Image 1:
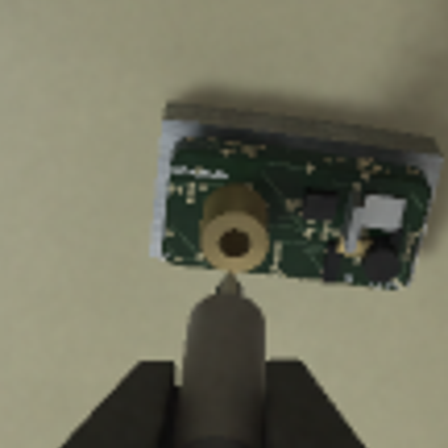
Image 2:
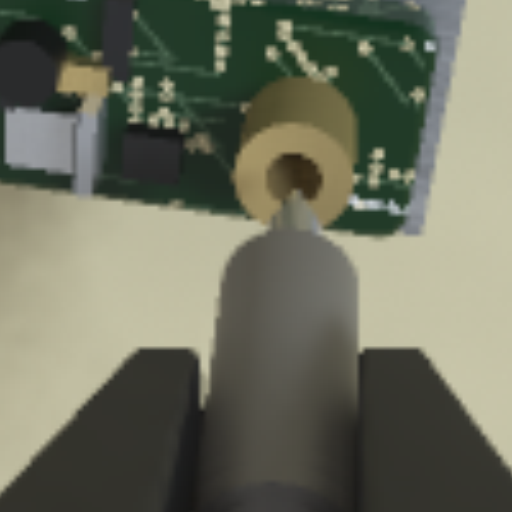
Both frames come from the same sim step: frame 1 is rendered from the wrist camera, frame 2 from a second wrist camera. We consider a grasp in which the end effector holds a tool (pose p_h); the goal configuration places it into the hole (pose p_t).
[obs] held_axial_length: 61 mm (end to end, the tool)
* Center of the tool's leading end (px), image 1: [230, 272]
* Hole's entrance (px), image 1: [234, 243]
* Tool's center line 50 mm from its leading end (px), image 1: [219, 434]
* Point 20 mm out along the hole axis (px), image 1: [234, 296]
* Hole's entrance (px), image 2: [293, 179]
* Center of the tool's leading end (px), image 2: [296, 192]
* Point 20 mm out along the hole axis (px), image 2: [281, 265]
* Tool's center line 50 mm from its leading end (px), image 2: [277, 479]
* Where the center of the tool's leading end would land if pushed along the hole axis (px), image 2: [300, 161]
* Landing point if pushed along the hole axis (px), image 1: [230, 253]
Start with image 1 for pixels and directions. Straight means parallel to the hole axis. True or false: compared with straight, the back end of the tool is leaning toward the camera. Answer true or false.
true
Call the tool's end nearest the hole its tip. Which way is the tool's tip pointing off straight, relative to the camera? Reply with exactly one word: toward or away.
away
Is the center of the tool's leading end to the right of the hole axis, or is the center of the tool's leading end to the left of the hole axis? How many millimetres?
Left, 0.8 mm
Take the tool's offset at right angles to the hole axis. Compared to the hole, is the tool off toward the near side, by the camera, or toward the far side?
Toward the far side, 2.2 mm.
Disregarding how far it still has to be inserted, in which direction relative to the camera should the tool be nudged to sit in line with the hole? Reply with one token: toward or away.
toward
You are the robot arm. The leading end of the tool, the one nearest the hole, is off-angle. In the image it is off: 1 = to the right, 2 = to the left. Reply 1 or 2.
1
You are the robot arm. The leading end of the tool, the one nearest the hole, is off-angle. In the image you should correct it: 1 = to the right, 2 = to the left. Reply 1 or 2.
2
